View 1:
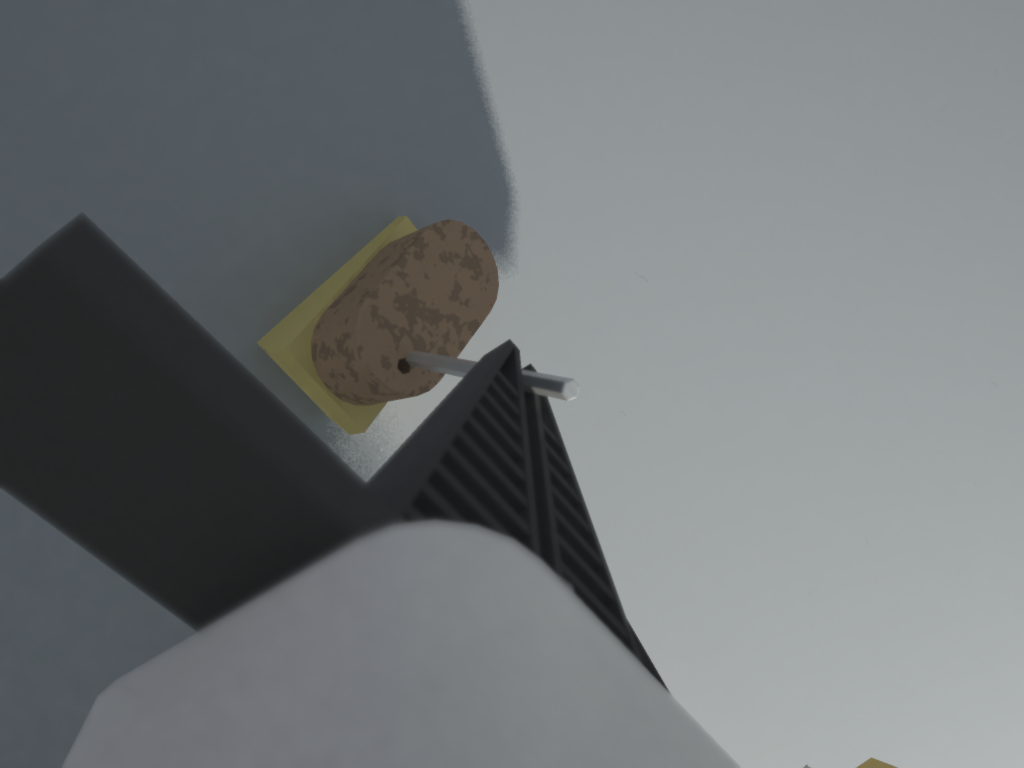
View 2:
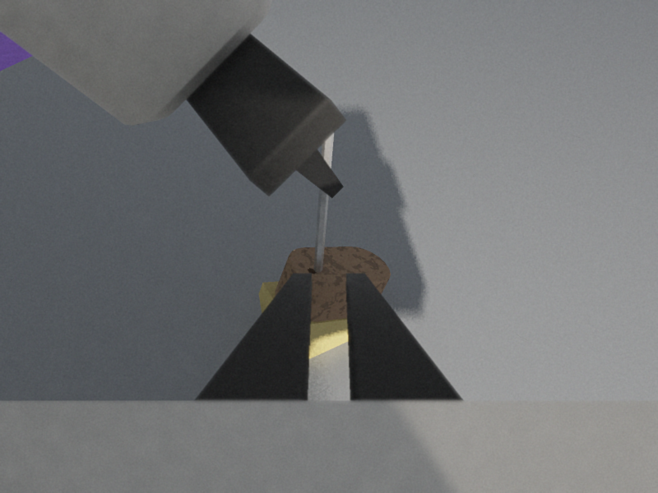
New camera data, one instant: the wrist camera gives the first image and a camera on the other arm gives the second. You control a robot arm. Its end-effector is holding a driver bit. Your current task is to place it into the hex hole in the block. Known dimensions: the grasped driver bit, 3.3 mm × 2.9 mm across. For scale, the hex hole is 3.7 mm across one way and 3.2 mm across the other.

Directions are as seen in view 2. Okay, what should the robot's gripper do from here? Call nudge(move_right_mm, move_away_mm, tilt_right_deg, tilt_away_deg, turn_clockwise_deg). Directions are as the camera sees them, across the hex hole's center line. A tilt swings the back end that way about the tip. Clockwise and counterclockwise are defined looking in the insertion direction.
nudge(-2.0, -1.5, 13, 13, 2)
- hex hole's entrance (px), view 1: (404, 366)
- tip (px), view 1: (412, 358)
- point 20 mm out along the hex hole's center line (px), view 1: (466, 351)
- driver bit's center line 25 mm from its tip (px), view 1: (467, 369)
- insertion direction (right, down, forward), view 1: [-0.68, 0.12, 0.72]
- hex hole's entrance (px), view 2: (311, 270)
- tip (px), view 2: (318, 269)
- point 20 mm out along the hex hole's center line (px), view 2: (330, 227)
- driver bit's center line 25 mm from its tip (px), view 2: (322, 217)
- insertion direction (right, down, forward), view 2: [-0.34, 0.80, 0.49]
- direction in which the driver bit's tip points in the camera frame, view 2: [-0.07, 0.75, 0.66]
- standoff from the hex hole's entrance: 0.5 mm
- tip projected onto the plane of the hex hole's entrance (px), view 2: (317, 271)
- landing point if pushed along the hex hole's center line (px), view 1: (411, 358)
